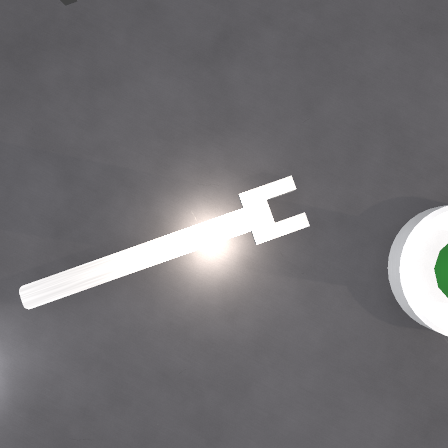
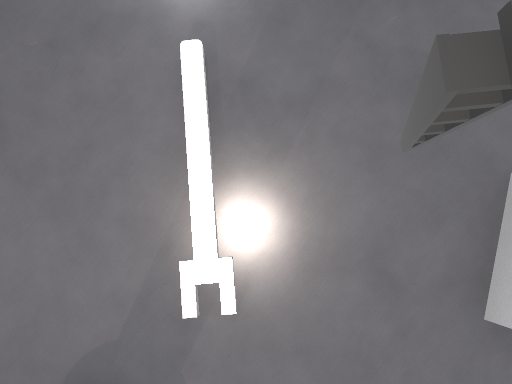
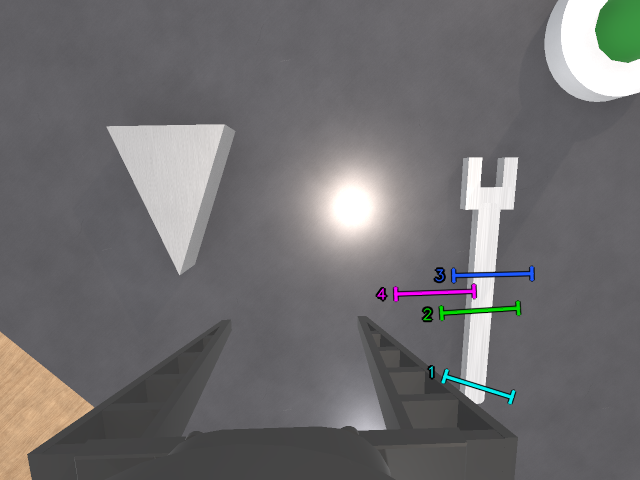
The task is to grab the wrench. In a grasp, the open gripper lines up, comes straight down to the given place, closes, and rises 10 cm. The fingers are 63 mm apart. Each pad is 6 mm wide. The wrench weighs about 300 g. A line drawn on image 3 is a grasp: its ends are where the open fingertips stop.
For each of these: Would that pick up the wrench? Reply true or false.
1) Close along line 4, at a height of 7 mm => false
